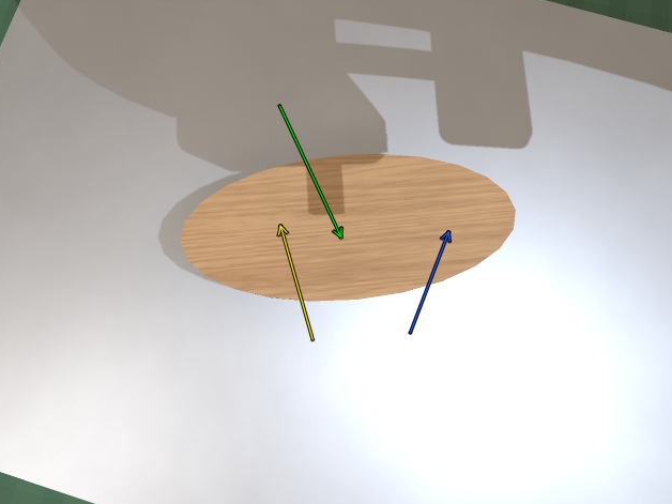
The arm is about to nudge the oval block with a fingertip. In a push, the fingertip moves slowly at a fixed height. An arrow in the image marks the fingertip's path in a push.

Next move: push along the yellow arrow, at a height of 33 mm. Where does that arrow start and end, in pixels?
From (312, 339) to (280, 225)

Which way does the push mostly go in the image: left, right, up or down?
up

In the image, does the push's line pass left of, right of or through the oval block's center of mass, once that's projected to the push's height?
Left of it

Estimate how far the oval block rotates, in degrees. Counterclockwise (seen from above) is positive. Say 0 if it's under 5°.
-31
